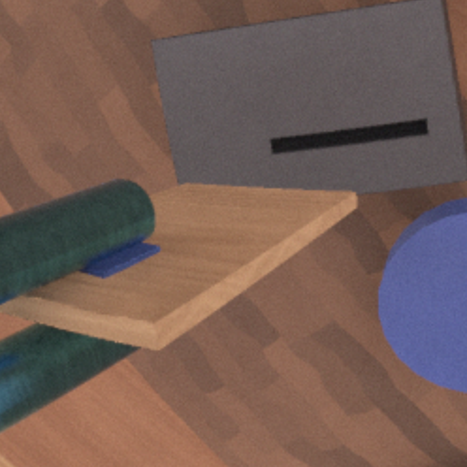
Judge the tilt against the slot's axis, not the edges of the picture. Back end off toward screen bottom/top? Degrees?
Toward screen top, 5°

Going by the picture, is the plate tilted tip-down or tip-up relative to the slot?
tip-down

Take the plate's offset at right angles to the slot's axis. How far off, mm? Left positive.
16.0 mm

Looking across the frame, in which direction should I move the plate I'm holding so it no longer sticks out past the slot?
To the right.

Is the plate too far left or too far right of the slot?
left

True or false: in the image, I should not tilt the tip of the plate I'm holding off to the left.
False

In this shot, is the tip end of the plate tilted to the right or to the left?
It's tilted to the right.

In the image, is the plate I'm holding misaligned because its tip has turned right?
Yes

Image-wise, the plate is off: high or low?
Low

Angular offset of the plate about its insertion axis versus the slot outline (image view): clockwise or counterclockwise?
clockwise

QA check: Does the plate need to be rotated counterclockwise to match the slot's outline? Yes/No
Yes
